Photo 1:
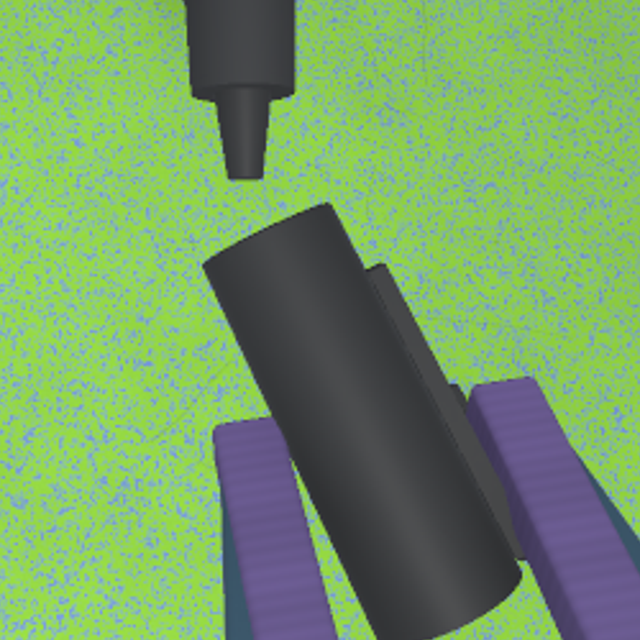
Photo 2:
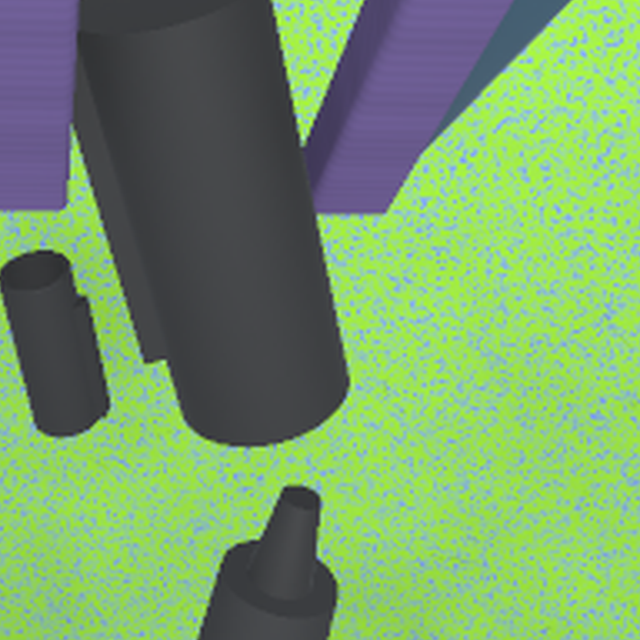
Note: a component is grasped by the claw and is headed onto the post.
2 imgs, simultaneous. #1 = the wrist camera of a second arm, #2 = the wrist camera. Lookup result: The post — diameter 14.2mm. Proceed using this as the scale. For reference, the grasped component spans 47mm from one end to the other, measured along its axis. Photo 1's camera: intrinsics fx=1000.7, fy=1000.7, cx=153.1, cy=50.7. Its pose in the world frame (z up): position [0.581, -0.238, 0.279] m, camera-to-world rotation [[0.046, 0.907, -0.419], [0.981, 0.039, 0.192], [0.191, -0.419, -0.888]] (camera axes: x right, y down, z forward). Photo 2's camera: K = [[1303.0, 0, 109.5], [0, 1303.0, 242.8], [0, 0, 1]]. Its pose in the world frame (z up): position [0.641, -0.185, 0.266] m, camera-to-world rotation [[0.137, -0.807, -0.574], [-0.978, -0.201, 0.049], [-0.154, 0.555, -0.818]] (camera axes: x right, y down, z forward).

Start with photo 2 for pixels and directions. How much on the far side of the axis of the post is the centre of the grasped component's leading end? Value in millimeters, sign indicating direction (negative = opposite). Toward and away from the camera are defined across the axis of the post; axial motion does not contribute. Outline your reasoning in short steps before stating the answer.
Photo 2: leading end at (264, 392), post at (301, 496)
Photo 1: leading end at (265, 234), post at (245, 178)
Let g be the gap along the axis, d the offset away from photo 2's camera, and s the offset to the right in photo 2
s ≈ -6.5 mm
In photo 2 it looks 9.6 mm out along the axis: 0.84 g + 0.54 d + 0.02 s = 9.6
In photo 1 it looks 7.1 mm out along the axis: 0.99 g + 0.1 d - 0.05 s = 7.1
Solving: g = 6.0 mm, d = 8.7 mm
So: +8.7
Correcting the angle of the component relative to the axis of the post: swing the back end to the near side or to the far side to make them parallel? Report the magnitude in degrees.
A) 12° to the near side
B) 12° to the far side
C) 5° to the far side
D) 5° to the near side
B
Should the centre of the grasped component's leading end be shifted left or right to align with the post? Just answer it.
Right
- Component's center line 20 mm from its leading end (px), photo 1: (339, 382)
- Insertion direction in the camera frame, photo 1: [-0.01, -0.97, 0.24]
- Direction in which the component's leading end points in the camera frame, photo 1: [-0.42, -0.86, 0.28]
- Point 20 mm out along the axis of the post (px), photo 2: (347, 328)
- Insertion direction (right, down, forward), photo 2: [-0.16, 0.90, 0.40]
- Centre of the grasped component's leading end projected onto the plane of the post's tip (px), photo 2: (252, 438)
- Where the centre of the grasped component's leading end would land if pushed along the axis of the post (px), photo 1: (264, 187)
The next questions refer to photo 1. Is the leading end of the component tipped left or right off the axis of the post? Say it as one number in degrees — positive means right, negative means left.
-25
